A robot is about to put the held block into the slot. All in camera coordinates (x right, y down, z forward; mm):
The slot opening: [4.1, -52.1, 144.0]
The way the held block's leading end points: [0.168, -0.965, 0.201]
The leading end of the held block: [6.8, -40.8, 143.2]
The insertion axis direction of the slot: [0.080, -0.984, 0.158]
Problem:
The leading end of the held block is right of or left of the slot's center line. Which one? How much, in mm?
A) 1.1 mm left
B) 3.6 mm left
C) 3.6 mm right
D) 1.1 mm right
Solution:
C
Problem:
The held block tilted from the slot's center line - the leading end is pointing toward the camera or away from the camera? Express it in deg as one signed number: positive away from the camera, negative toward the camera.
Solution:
2.6
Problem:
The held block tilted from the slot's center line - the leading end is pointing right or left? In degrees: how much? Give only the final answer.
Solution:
right, 5.1°
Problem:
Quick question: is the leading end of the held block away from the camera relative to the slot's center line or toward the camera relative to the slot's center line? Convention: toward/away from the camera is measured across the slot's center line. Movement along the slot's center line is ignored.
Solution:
away
